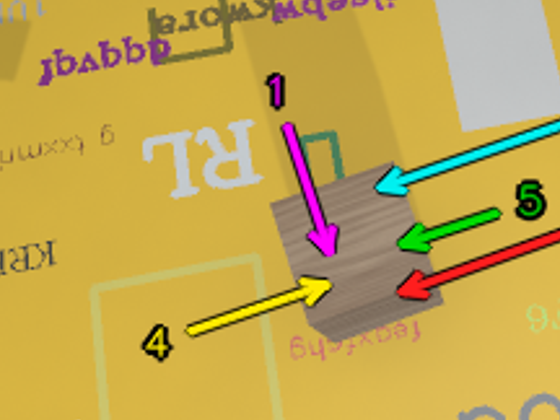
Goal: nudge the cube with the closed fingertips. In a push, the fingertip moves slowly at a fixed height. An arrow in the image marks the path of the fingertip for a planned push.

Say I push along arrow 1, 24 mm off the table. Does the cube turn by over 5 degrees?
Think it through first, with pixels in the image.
The push goes from [287, 126] to [329, 251].
In the image, it goes mostly down.
The center of mass is at [362, 257]. Projected to the push's height, it's at [356, 247].
The push's line passes left of the center of mass.
Pushing down, left of the center of mass, turns it counterclockwise.
Answer: Yes
